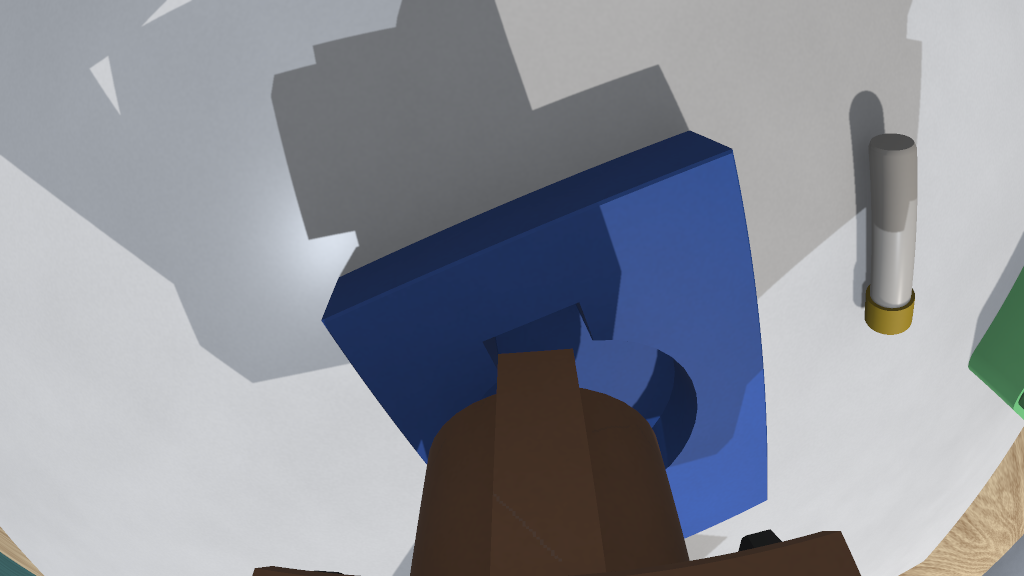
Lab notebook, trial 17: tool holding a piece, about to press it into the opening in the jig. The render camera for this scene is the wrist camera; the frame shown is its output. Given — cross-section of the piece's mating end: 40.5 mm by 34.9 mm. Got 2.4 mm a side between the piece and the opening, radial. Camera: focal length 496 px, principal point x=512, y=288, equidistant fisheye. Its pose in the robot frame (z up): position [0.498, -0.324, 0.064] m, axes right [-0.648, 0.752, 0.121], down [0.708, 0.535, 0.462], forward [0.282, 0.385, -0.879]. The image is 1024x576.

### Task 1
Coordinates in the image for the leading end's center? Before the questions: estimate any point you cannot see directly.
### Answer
x=544, y=465
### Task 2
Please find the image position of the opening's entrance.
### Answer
x=584, y=441
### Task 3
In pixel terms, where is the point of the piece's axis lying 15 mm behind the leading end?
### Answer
x=548, y=549
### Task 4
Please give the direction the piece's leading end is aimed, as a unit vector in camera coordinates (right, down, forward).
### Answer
[0.00, -0.50, 0.87]
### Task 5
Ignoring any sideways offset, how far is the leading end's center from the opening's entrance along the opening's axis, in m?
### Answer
0.005 m
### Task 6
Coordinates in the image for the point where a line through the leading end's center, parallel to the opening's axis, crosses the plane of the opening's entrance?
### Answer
x=538, y=442
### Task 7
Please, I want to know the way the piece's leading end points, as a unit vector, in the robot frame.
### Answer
[-0.11, 0.07, -0.99]
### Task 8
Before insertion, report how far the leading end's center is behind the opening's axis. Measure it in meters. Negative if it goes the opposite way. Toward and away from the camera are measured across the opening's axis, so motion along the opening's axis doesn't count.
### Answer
-0.003
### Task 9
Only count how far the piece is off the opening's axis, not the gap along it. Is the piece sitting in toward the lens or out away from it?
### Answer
in
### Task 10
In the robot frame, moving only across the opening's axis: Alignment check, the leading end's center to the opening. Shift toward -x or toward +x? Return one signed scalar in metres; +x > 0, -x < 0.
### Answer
-0.004
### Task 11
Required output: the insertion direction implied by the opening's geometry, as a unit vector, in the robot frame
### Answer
[0.00, 0.00, -1.00]
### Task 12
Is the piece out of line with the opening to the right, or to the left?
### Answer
left
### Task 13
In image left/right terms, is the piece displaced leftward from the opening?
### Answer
Yes
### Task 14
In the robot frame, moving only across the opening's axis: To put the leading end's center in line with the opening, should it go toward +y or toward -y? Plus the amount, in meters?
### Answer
+y, 0.006 m
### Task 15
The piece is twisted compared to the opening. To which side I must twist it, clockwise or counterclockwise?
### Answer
Counterclockwise
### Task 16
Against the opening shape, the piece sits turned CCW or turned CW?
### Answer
CW
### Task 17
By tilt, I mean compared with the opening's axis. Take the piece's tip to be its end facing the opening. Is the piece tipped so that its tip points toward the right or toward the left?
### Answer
Its tip points toward the right.
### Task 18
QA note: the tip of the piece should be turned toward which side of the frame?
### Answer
Left
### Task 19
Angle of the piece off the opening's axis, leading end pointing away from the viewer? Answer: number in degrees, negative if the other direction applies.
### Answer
0
